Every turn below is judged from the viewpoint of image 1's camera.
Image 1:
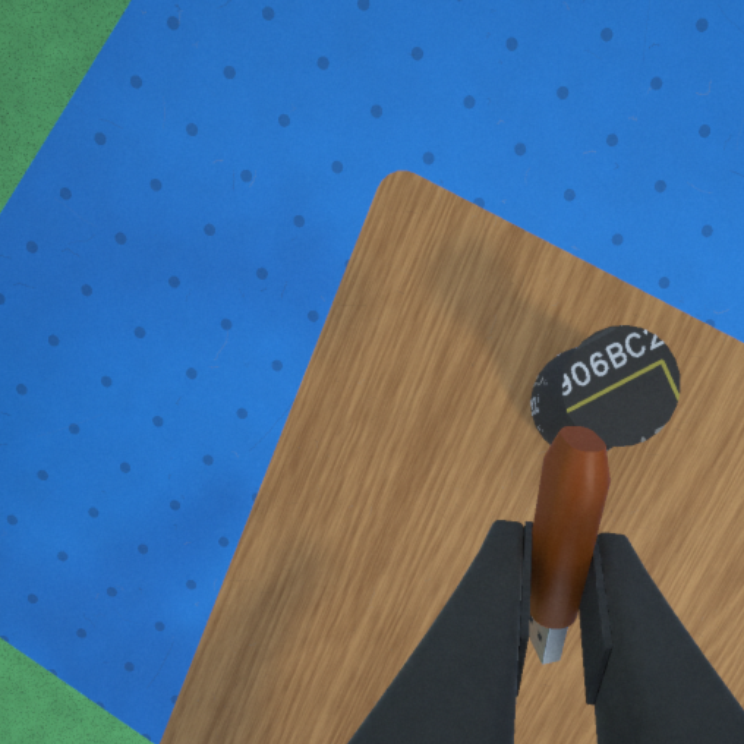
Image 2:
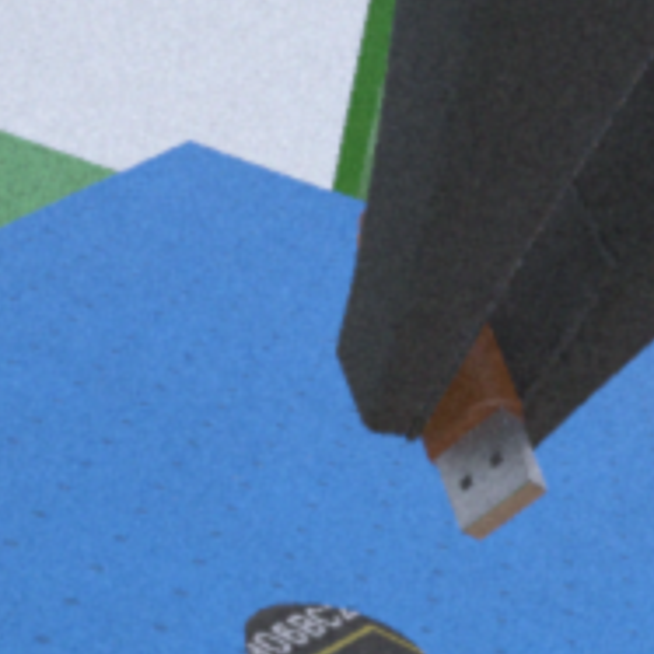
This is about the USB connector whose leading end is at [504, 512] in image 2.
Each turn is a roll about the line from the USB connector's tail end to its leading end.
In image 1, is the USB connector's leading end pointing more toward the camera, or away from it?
Away
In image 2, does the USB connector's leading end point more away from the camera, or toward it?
Toward
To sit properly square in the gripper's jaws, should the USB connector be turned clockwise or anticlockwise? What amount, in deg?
23° clockwise
